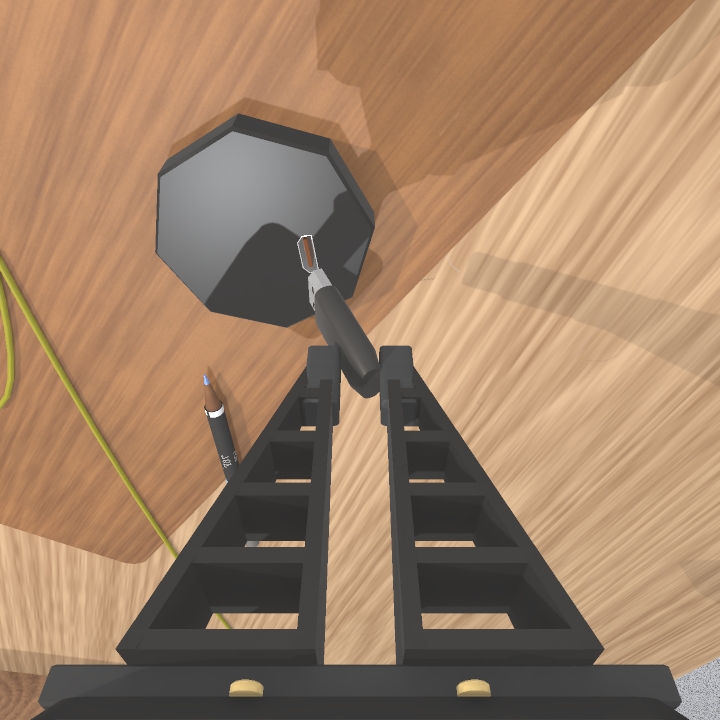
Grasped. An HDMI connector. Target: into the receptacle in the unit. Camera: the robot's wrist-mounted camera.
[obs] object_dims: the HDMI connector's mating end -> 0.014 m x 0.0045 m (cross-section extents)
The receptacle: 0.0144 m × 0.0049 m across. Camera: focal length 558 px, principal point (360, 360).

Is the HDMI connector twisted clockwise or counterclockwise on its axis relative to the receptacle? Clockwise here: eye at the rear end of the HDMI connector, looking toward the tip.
clockwise
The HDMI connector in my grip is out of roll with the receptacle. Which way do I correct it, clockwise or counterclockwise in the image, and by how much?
Counterclockwise, by 7°.
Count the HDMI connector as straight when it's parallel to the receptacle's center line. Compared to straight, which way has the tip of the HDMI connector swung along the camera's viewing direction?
Toward the camera
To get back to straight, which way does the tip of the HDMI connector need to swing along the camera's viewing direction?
Away from the camera
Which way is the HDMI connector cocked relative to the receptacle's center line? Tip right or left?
left
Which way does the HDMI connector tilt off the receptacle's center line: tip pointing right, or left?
left
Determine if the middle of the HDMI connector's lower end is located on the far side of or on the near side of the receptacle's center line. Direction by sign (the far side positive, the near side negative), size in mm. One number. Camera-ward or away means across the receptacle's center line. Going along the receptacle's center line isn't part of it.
-4.9
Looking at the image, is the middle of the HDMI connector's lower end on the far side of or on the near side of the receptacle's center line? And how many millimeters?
4.9 mm to the near side
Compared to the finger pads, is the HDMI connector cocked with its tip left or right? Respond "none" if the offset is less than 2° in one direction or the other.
left
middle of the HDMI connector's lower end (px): (315, 287)
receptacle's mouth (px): (307, 254)
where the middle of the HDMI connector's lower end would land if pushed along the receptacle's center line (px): (320, 244)
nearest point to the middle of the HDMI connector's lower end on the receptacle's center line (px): (301, 298)
